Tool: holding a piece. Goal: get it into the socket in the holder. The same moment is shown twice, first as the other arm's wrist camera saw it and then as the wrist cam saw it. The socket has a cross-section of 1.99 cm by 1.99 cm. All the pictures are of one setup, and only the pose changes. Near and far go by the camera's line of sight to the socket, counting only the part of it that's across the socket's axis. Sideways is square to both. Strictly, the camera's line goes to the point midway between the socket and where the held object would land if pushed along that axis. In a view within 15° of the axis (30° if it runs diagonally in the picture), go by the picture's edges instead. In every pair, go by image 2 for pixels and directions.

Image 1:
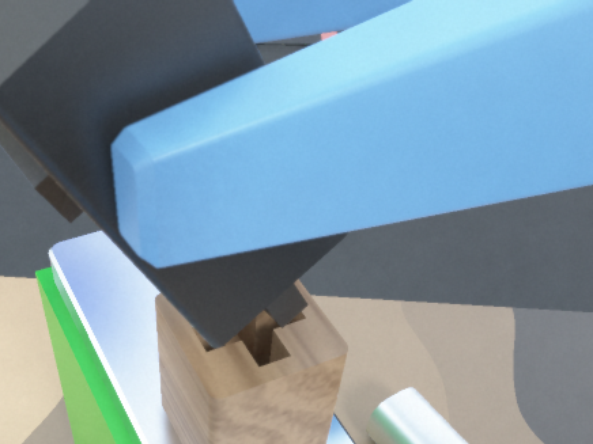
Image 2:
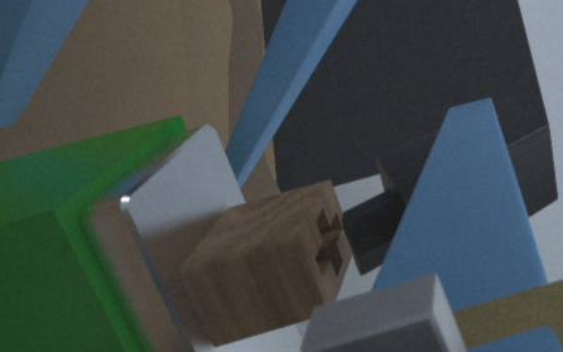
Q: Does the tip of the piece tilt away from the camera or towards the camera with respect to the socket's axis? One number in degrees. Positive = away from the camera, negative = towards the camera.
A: -26
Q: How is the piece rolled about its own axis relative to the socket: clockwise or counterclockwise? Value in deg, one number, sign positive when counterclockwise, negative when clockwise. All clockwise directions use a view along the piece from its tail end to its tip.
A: 7
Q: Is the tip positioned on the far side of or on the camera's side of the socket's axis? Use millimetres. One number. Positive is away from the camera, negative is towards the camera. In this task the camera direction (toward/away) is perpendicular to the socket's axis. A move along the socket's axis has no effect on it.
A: -2
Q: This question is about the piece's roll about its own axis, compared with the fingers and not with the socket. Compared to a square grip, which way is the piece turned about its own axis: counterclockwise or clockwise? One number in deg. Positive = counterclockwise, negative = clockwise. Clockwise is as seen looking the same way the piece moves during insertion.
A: 2
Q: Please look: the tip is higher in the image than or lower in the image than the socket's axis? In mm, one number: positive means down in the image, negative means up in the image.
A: 2
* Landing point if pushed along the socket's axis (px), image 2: (327, 251)
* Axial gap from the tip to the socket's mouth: 7 mm

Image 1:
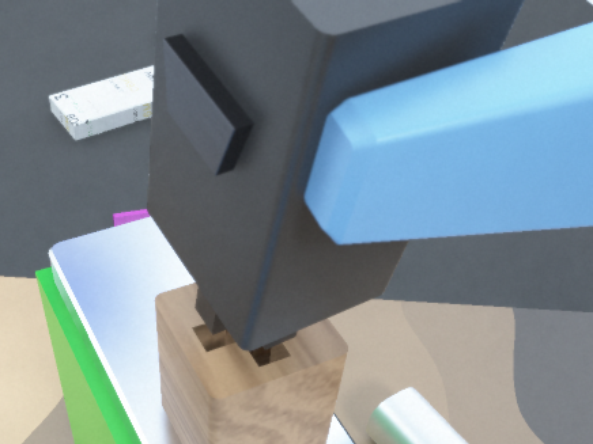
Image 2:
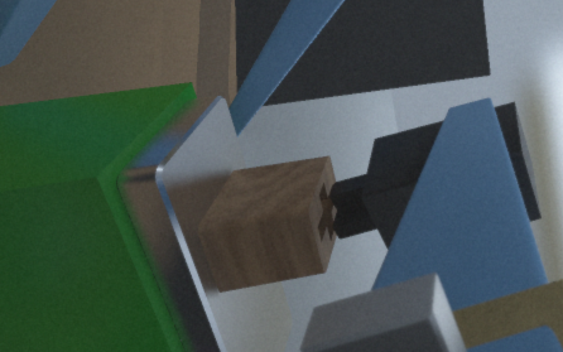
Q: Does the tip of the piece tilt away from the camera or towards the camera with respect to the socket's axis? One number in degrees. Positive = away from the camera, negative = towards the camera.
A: 7
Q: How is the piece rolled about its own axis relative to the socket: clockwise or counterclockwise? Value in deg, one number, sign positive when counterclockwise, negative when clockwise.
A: 5
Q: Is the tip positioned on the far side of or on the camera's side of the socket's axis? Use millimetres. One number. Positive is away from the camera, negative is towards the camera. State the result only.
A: 0
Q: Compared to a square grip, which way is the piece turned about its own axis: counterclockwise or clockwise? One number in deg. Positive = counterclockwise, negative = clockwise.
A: 6
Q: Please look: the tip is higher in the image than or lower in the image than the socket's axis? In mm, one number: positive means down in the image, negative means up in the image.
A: 0
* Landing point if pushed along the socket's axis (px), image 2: (327, 211)
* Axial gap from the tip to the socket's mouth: 5 mm

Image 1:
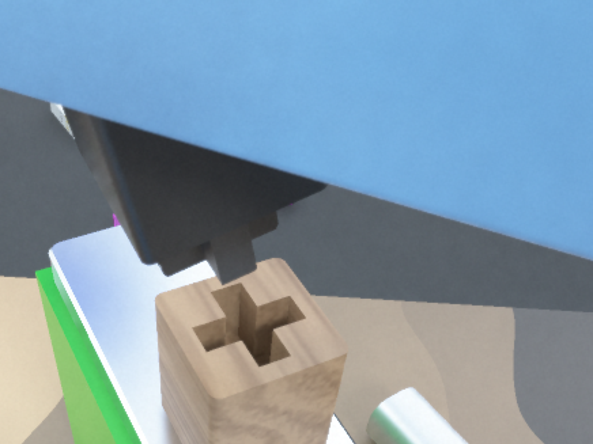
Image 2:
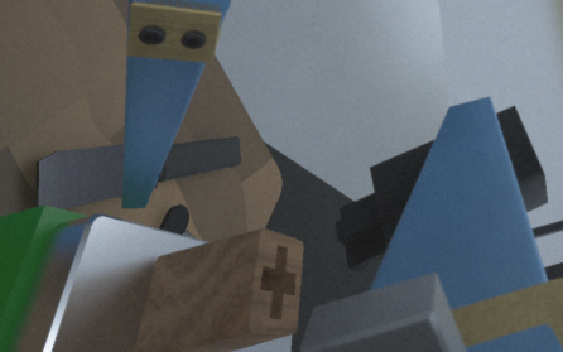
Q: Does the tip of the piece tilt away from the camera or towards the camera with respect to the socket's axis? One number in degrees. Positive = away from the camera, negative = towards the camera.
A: -7
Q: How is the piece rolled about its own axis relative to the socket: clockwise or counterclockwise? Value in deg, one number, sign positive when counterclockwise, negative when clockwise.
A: -2
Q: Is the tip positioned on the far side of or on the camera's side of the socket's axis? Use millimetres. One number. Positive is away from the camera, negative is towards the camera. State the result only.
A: 2
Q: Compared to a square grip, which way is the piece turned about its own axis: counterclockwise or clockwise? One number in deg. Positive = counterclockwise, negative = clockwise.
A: 31
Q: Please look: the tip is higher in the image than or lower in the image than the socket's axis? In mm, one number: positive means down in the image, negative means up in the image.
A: -7
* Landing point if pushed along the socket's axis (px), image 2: (282, 257)
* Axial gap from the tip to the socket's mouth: 21 mm

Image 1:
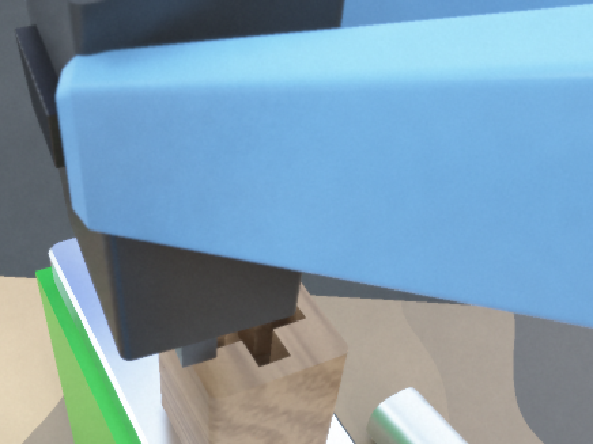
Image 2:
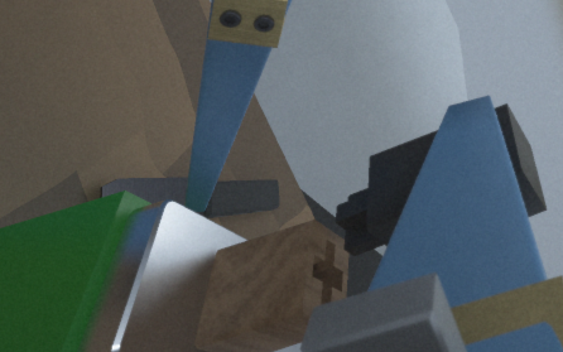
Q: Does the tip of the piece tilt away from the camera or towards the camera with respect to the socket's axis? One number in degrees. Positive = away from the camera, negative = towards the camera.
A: 3
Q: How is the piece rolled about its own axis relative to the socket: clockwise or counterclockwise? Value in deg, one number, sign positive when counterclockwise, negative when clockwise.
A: -5
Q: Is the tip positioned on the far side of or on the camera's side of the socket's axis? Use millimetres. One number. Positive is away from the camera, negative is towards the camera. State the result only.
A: 5
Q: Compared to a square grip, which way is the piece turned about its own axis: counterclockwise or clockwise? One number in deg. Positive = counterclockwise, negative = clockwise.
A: 21
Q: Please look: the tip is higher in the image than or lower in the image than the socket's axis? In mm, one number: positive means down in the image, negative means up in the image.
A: -12
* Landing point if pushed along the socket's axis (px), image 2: (331, 231)
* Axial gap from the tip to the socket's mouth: 6 mm

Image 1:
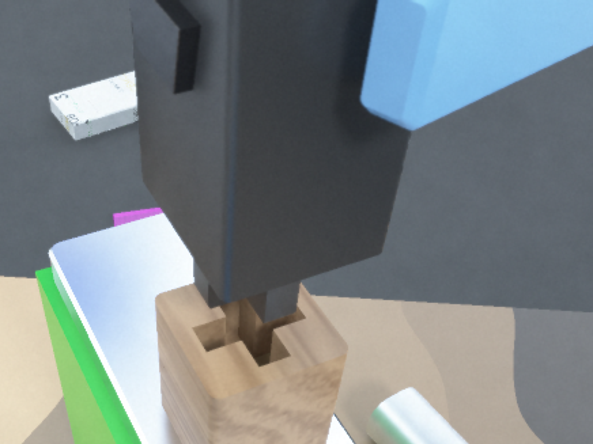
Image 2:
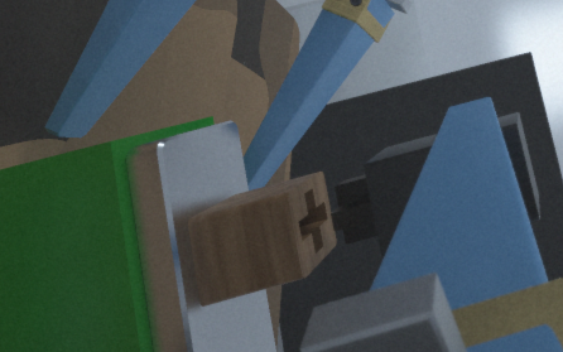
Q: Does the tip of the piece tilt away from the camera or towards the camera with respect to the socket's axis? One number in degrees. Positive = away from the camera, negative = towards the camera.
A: 0
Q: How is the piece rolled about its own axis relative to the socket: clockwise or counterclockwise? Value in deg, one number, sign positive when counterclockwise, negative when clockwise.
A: 0
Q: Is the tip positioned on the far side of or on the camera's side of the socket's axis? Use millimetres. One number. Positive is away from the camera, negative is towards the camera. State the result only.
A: 0
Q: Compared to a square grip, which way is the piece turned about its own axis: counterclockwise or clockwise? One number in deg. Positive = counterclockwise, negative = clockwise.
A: -25
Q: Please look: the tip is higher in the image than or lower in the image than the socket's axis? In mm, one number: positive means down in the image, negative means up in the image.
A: 0
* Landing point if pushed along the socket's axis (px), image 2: (313, 220)
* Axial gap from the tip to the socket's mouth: 10 mm

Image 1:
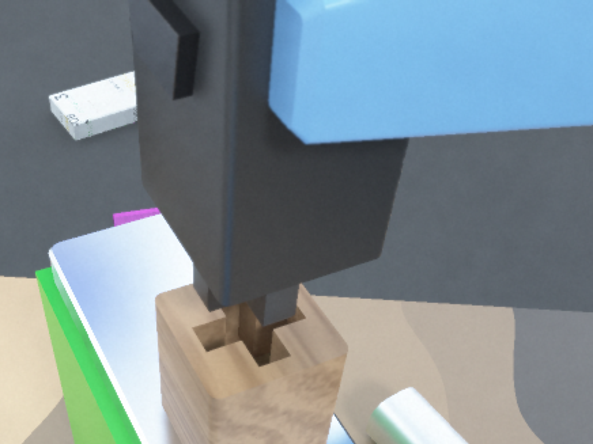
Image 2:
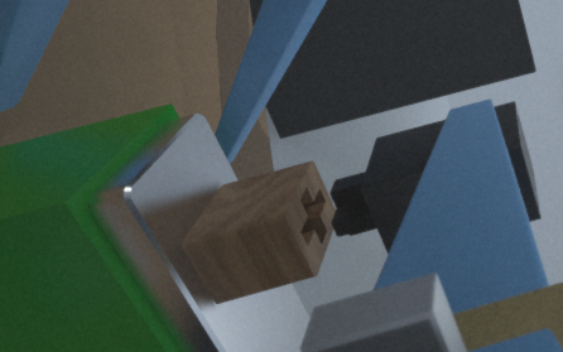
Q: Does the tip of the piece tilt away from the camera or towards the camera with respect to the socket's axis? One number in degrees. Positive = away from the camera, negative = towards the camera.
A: 0
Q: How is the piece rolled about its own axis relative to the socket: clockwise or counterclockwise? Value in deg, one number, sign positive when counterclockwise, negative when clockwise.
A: 0
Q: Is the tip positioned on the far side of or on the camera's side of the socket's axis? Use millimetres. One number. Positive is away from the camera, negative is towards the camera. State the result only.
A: 0
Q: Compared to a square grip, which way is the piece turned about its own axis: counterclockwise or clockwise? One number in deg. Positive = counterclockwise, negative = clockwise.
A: 0
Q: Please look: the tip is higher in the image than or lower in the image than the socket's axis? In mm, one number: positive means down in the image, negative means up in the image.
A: 0
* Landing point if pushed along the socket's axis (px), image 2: (314, 215)
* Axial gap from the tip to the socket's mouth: 9 mm
